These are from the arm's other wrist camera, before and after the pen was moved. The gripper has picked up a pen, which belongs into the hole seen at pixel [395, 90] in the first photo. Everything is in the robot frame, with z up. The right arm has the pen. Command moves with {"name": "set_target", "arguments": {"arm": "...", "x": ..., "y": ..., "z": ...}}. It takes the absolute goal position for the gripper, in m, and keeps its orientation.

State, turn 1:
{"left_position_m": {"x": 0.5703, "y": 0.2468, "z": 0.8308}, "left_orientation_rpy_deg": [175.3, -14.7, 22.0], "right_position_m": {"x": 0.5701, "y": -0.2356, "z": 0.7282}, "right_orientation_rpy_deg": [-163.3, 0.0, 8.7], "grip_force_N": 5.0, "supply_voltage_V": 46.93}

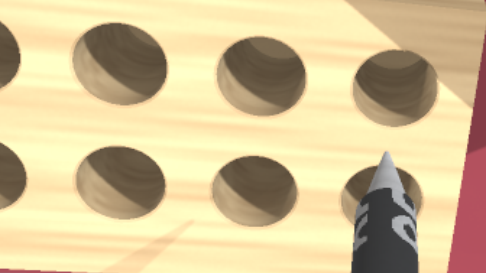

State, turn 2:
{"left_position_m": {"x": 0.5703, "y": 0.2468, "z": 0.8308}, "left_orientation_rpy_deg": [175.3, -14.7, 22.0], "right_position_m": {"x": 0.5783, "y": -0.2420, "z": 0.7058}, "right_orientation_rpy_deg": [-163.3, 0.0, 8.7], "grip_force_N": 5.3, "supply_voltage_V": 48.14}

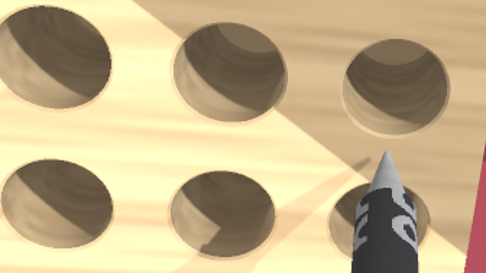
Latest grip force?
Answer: 5.3 N
